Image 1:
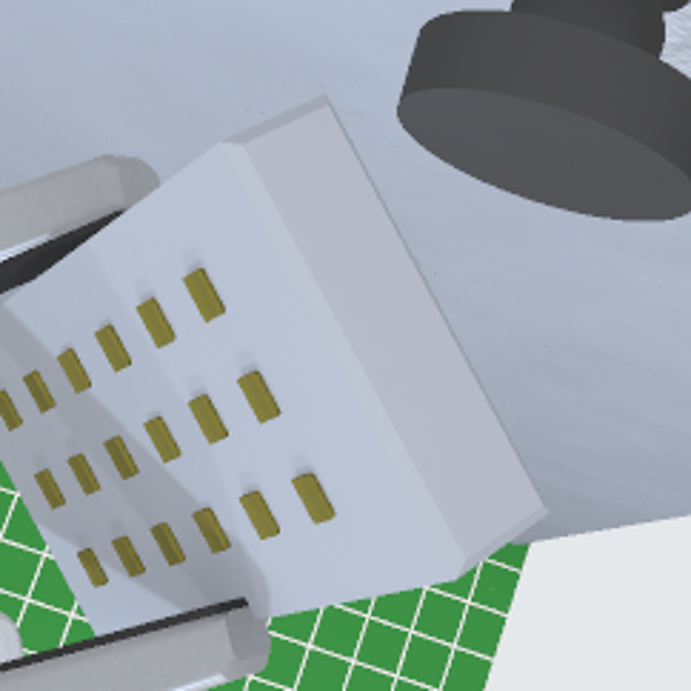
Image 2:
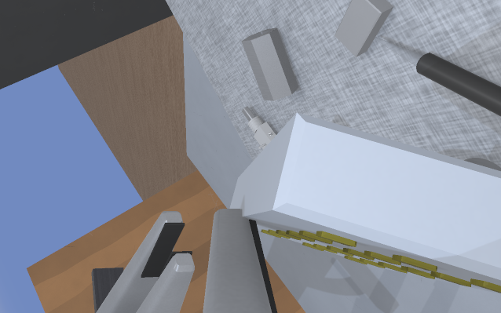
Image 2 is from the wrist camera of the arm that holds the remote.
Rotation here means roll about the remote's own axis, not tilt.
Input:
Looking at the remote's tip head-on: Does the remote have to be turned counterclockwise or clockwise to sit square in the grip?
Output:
clockwise

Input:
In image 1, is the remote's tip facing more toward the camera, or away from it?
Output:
toward
